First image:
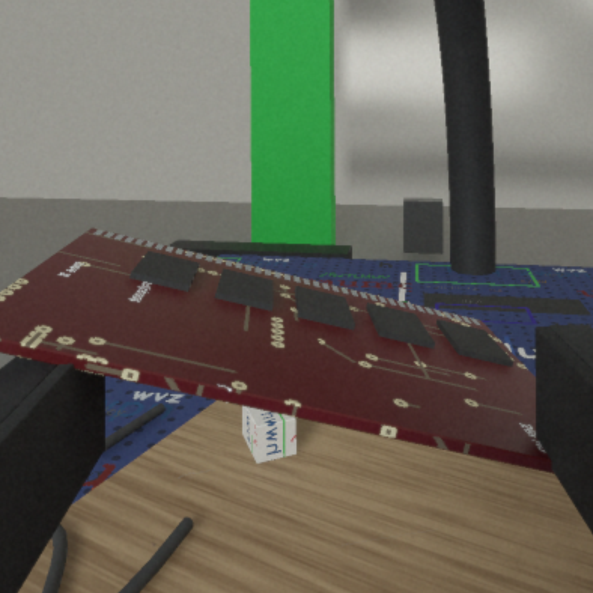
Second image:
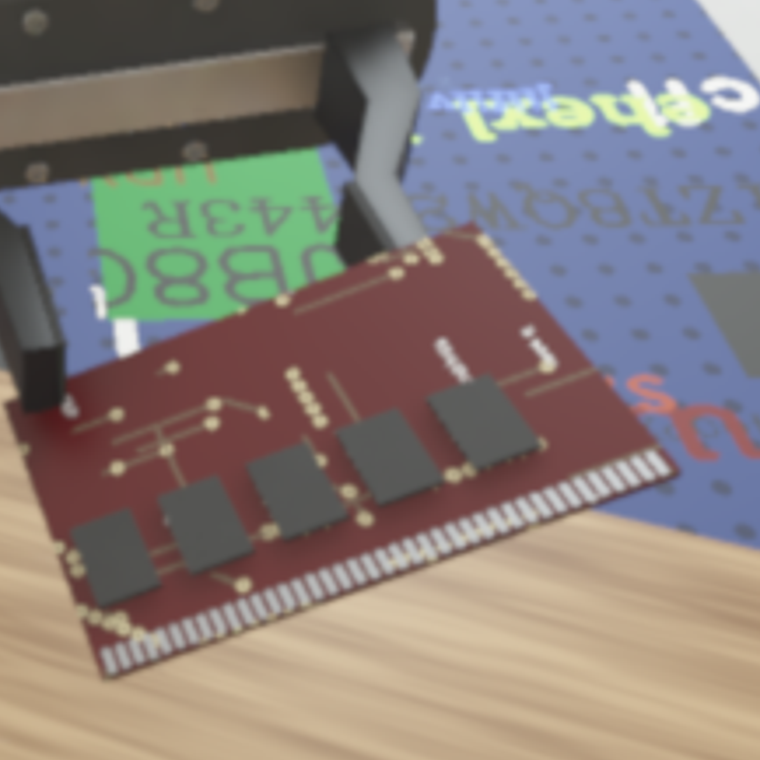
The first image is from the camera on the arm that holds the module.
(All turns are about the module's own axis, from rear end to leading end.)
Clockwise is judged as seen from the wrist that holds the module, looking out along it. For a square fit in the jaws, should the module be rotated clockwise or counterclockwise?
Counterclockwise
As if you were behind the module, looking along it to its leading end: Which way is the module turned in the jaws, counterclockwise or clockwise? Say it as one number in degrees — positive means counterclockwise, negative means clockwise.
-15.1
